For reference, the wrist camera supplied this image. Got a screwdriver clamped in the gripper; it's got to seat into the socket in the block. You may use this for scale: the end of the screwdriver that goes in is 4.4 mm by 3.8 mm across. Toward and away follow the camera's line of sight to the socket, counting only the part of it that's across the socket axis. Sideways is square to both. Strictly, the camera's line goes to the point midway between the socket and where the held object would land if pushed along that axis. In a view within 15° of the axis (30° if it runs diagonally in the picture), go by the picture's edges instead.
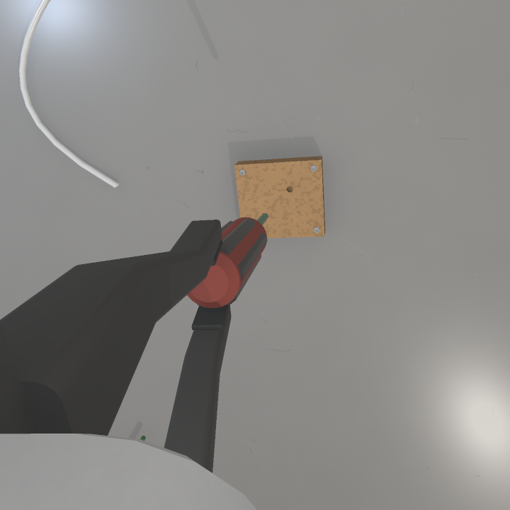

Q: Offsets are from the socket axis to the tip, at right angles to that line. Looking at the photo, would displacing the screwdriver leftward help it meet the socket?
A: No
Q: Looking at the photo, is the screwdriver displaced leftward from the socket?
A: Yes
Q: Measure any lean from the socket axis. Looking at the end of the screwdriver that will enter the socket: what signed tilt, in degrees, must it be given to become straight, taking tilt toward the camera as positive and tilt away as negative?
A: 8°
